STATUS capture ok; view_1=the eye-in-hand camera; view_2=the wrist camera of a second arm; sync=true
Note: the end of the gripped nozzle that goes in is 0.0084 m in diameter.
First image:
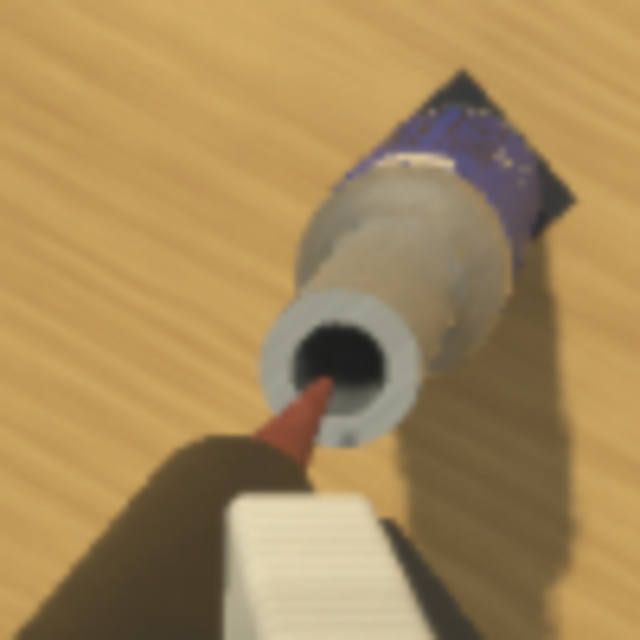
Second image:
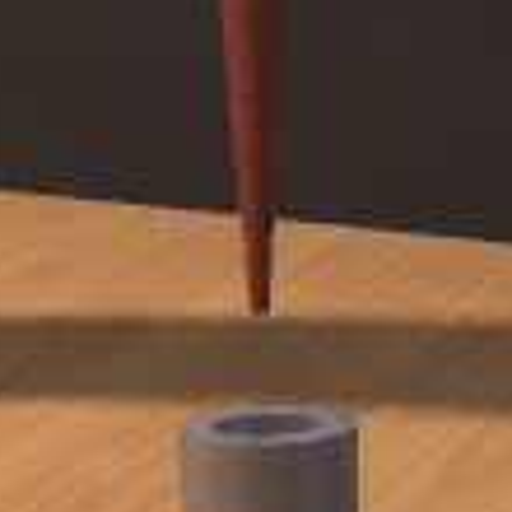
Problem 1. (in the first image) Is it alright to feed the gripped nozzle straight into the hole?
Yes. It's lined up and straight, so guide it straight in.
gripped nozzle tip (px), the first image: (324, 386)
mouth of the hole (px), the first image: (338, 369)
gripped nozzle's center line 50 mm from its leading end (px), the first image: (226, 532)
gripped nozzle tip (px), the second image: (259, 311)
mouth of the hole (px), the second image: (267, 424)
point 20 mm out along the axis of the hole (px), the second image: (262, 194)
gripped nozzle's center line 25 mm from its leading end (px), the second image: (253, 12)
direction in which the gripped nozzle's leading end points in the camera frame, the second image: [0.06, 0.93, 0.36]
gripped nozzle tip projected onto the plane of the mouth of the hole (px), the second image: (262, 425)
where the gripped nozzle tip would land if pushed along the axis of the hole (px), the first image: (338, 365)
